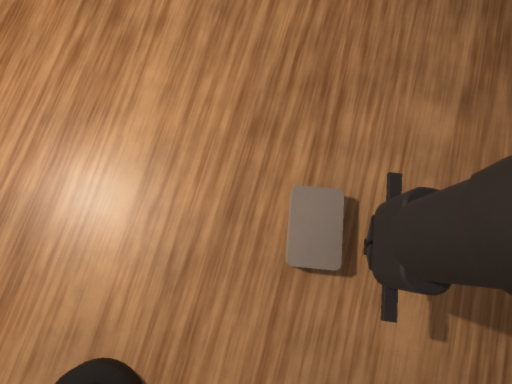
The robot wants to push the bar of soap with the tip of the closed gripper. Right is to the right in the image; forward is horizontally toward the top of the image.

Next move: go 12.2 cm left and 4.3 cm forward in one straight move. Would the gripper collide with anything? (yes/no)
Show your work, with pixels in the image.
Path of the gripper's tip: (368, 247) to (246, 204)
Height above the table: 1.3 cm to 1.3 cm
After 2.4 cm, a finger hits the bar of soap at (341, 245).
Answer: yes
